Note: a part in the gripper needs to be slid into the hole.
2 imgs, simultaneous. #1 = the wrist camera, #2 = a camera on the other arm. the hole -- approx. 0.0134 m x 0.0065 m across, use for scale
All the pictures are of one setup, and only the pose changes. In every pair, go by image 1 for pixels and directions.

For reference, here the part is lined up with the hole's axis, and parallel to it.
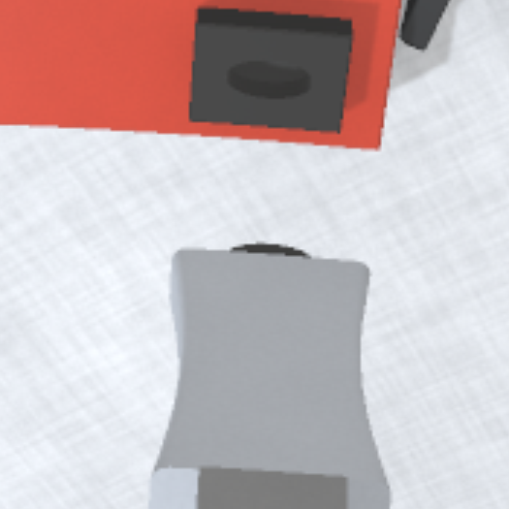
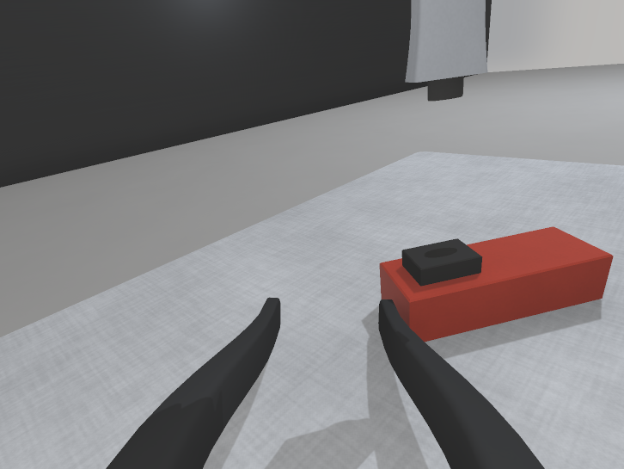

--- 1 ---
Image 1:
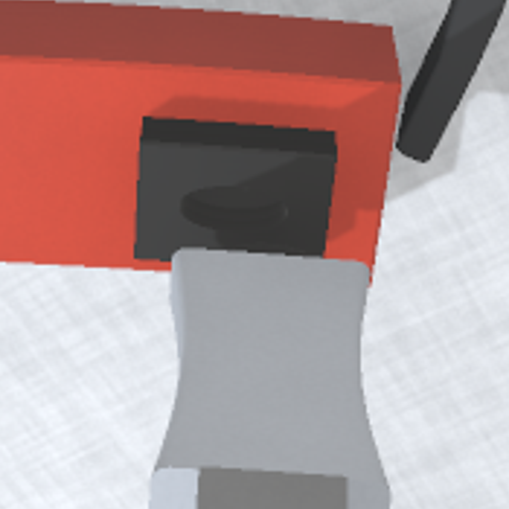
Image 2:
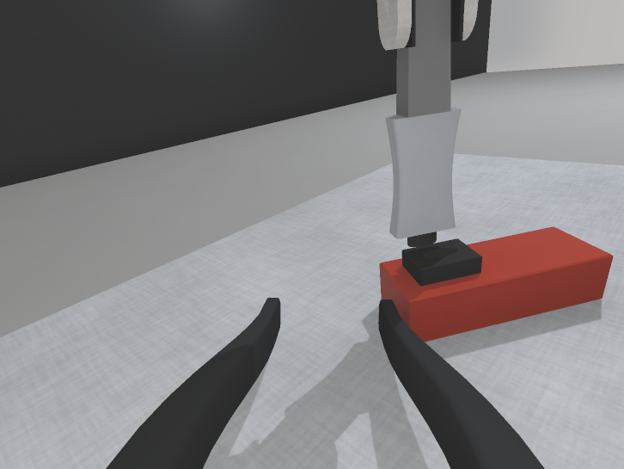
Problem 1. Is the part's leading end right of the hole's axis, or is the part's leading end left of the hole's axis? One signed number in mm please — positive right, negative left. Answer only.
4.6
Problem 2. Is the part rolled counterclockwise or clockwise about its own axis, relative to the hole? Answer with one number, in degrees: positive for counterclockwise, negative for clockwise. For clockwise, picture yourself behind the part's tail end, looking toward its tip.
0
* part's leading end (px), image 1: (269, 259)
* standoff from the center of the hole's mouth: 2.5 mm

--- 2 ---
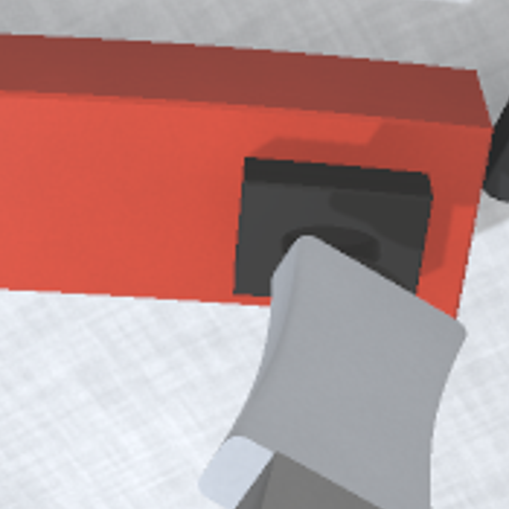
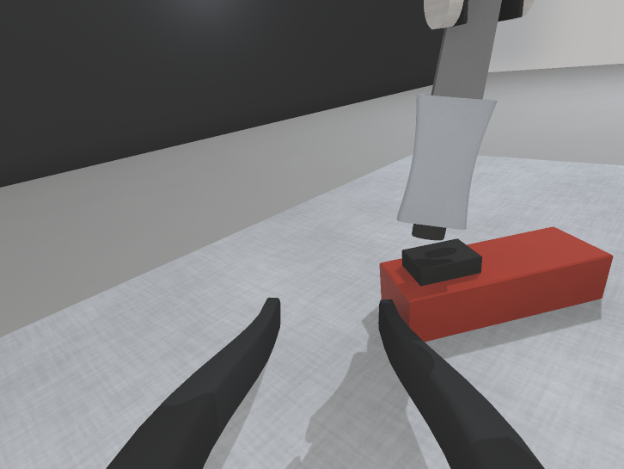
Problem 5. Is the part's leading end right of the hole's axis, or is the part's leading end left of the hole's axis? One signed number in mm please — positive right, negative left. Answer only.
5.2
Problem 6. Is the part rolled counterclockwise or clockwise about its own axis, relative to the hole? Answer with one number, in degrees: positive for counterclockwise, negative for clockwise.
-23
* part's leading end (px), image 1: (376, 281)
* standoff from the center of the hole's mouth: 7.4 mm

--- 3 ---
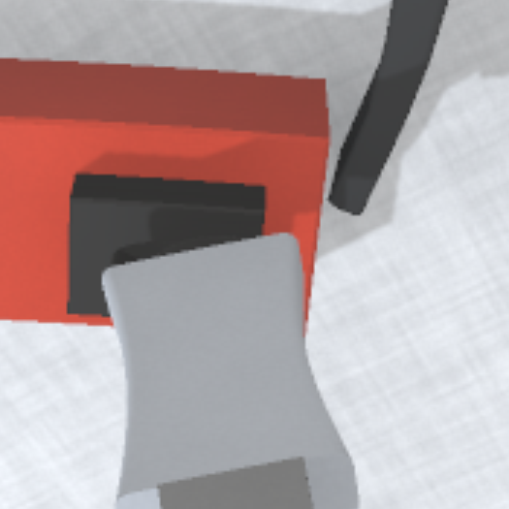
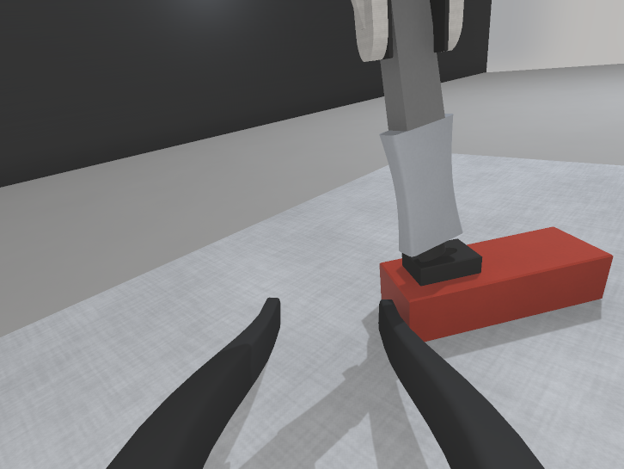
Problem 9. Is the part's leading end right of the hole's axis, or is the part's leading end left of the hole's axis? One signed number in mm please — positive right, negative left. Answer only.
4.3
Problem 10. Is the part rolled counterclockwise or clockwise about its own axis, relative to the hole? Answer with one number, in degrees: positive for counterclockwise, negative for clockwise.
14
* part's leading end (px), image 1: (199, 253)
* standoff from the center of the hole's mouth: 0.8 mm

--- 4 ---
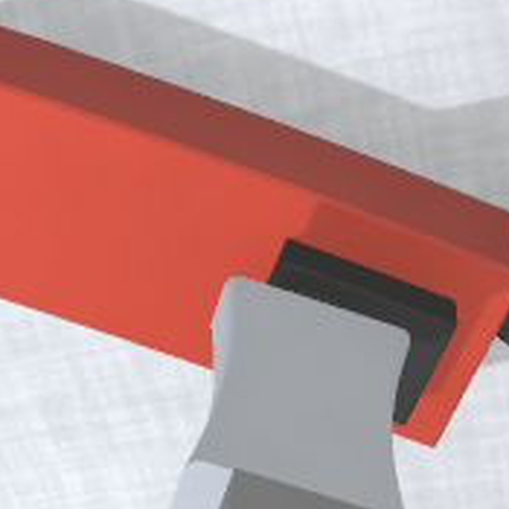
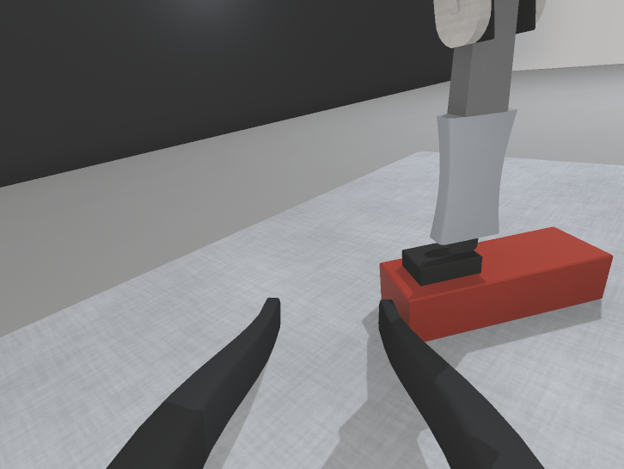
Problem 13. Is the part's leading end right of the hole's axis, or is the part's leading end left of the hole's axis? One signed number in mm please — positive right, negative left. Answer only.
-4.5
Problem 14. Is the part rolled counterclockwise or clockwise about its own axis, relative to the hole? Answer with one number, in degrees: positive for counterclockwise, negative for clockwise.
3
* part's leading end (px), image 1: (313, 310)
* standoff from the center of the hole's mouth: 1.9 mm
